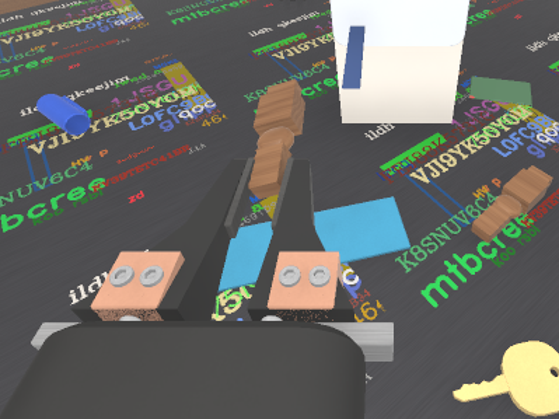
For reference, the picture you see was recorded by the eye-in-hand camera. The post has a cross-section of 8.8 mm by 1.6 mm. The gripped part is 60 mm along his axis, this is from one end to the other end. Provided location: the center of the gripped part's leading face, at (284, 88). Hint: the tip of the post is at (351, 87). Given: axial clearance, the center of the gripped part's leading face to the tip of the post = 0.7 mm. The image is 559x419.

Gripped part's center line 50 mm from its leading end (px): (271, 169)
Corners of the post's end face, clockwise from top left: (341, 86), (360, 86), (360, 88), (342, 88)
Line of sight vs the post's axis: 36 degrees
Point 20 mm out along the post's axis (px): (348, 114)
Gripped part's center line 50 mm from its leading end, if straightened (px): (261, 165)
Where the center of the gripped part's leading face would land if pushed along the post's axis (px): (285, 87)
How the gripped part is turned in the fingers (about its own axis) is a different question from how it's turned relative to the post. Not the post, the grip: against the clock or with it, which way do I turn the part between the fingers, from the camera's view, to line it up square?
with
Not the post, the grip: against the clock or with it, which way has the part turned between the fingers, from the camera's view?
against
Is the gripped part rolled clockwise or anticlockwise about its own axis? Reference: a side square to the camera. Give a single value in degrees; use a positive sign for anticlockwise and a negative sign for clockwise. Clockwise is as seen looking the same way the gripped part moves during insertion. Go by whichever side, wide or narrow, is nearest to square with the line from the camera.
34
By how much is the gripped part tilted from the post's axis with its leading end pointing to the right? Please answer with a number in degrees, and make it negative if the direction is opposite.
-4
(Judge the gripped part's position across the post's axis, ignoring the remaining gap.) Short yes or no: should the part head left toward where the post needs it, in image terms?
No
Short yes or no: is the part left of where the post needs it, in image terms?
Yes
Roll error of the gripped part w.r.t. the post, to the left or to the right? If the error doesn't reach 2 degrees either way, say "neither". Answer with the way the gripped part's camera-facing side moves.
Left
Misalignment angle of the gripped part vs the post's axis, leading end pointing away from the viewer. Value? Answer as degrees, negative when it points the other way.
-2
